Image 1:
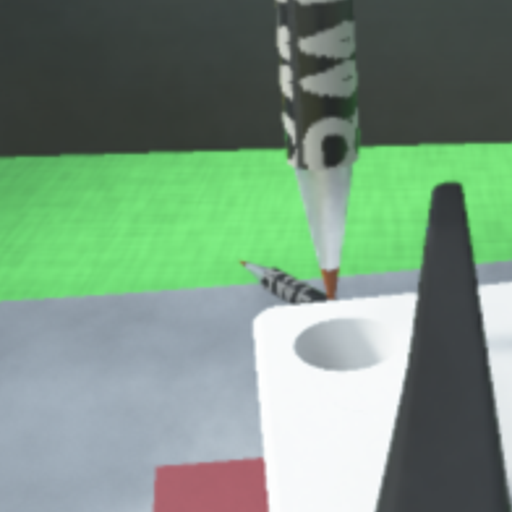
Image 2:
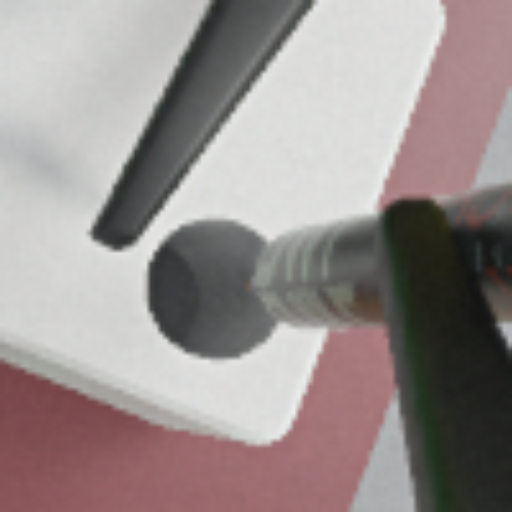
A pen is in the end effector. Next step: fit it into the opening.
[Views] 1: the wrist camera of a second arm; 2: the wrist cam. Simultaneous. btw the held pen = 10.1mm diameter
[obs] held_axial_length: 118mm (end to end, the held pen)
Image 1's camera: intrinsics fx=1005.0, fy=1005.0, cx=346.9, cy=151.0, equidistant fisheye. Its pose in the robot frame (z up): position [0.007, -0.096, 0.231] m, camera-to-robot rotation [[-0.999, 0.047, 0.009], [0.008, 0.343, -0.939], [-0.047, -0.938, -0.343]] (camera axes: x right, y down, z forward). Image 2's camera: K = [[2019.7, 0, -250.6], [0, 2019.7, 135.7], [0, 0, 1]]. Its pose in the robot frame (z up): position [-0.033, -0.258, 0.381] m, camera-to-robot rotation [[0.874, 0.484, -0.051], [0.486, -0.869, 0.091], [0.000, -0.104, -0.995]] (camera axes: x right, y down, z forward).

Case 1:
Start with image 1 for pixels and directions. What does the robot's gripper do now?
It's lined up and straight, so slide it straight in.
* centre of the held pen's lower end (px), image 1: (331, 298)
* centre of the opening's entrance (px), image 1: (345, 343)
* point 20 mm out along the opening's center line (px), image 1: (339, 222)
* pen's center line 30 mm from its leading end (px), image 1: (320, 102)
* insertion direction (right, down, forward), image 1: [0.05, 0.94, 0.34]
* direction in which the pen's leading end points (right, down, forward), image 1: [0.05, 0.94, 0.34]
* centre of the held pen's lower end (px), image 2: (252, 285)
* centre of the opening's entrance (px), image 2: (216, 288)
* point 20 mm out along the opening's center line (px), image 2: (260, 283)
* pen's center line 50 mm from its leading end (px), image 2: (399, 267)
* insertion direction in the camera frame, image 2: [0.00, 0.10, 0.99]
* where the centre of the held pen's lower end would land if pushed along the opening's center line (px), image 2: (233, 287)
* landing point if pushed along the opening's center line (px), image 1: (334, 347)
